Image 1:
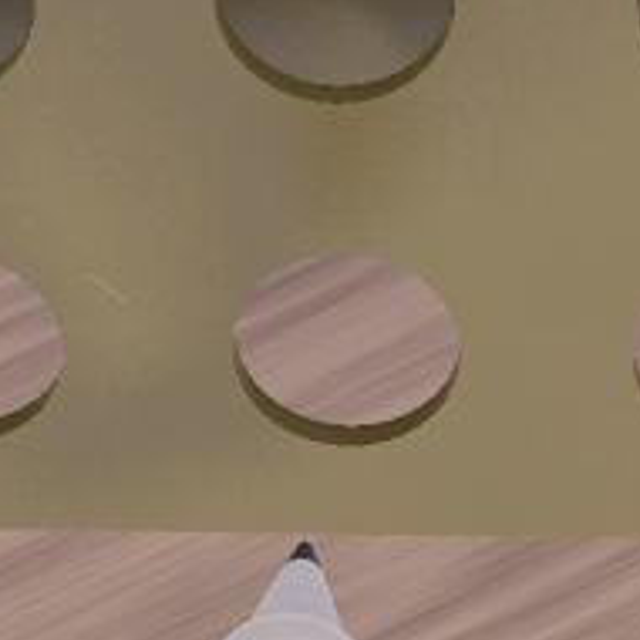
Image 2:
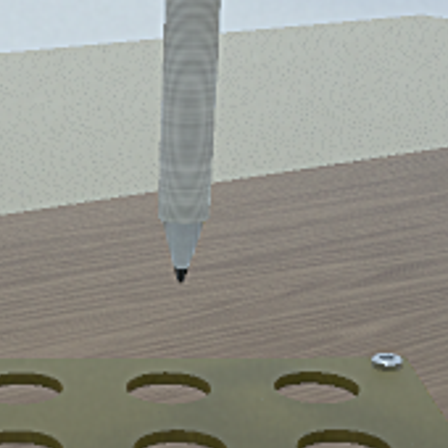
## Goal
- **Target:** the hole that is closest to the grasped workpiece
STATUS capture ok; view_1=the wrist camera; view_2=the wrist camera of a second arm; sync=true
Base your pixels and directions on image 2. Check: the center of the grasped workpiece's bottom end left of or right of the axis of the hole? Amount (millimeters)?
1 mm right
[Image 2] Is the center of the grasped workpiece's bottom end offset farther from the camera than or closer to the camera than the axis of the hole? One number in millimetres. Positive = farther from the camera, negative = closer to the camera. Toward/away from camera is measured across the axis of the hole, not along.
+2
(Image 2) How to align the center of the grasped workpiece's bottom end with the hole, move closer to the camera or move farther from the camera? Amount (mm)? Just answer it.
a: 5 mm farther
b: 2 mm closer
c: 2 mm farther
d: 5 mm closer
b
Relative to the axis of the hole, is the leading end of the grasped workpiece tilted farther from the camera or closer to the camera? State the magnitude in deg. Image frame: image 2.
0.1 degrees farther
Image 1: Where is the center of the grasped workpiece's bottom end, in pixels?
(305, 547)
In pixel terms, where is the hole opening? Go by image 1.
(345, 351)
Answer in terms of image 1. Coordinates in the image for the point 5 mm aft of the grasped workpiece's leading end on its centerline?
(299, 595)
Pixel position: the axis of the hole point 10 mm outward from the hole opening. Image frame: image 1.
(337, 433)
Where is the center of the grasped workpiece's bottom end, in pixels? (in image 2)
(180, 282)
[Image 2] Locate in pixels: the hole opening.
(168, 387)
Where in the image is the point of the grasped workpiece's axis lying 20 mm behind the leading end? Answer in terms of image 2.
(185, 175)
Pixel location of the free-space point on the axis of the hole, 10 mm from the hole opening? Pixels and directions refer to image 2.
(170, 339)
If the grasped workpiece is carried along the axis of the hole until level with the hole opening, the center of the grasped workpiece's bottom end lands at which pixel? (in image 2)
(176, 384)
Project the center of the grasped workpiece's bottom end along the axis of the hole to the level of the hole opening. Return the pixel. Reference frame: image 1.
(324, 367)
